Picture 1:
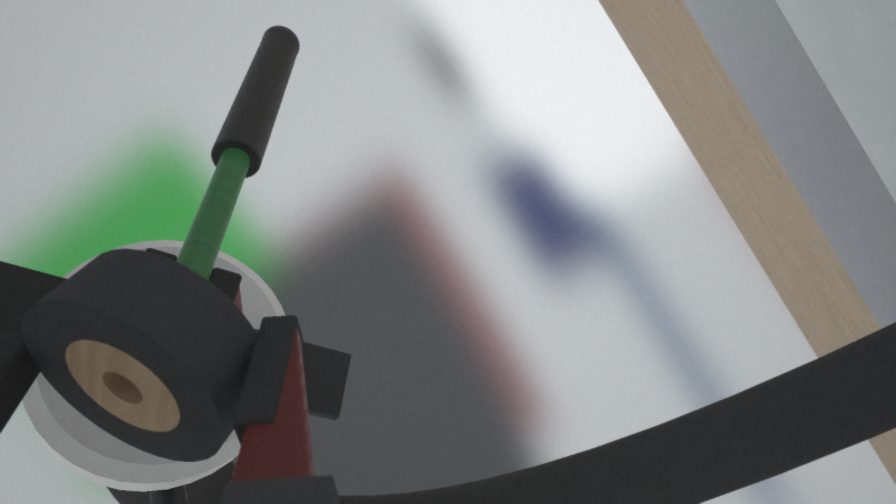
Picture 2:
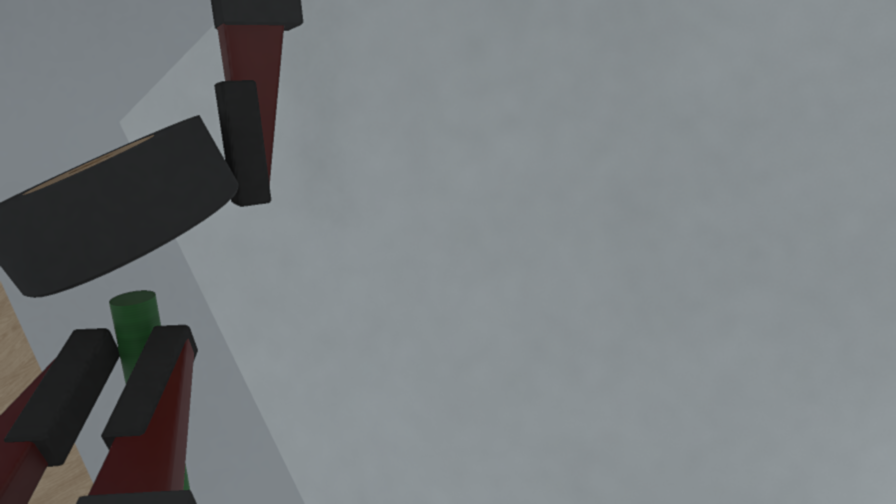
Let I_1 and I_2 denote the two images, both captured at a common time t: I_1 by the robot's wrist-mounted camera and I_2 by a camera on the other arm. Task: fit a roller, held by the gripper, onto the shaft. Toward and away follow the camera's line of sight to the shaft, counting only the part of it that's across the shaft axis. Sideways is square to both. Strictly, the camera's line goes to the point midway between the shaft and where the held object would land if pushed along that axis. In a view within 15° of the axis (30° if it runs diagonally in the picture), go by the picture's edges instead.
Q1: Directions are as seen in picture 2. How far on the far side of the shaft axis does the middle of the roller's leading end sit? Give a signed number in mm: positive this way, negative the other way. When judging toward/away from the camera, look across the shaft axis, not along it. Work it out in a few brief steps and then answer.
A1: Picture 2: leading end at (139, 236), shaft at (132, 297)
Picture 1: leading end at (178, 330), shaft at (181, 298)
Let g be the gap along the axis, d the offset away from picture 2's camera, and s the offset to the right in picture 2
s ≈ 3.3 mm
In picture 2 it looks 12.4 mm out along the axis: 0.95 g + 0.32 d = 12.4
In picture 1 it looks 7.0 mm out along the axis: 0.76 g - 0.57 d - 0.31 s = 7.0
Solving: g = 12.3 mm, d = 2.3 mm
So: 2.3

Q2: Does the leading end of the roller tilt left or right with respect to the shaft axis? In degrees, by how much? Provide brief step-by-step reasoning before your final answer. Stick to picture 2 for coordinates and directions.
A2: Leading end at (139, 236)
10 mm back along its center line: (111, 194)
If it were straight, that would be at (130, 189)
The difference has a component of 20.0 px left
At about 5.56 px/mm, that's 20.0 / 5.56 = 3.6 mm
Its rear end leans asin(3.6 / 10) = 21° that way, so its leading end points right
So: Right, 21 deg

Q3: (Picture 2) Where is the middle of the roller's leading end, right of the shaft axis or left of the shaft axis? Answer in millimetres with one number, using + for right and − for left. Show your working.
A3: Leading end at (139, 236), shaft at (132, 297)
Gap along the axis ≈ 12.3 mm
Pushed straight on, it lands at (149, 291)
Its miss has a component of 17.3 px right
Scale that way ≈ 5.32 px/mm
Offset = 17.3 / 5.32 = 3.3 mm
So: 3.3
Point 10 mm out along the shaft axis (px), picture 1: (169, 330)
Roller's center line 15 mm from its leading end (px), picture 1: (129, 381)
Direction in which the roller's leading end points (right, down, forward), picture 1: [0.31, -0.56, 0.77]
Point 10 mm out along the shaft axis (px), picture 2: (124, 252)
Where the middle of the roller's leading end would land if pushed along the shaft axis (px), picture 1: (193, 290)

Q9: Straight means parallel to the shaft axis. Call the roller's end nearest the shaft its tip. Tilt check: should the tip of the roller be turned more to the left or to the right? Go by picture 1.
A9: left

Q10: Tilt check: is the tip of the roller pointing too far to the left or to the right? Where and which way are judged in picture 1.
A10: right
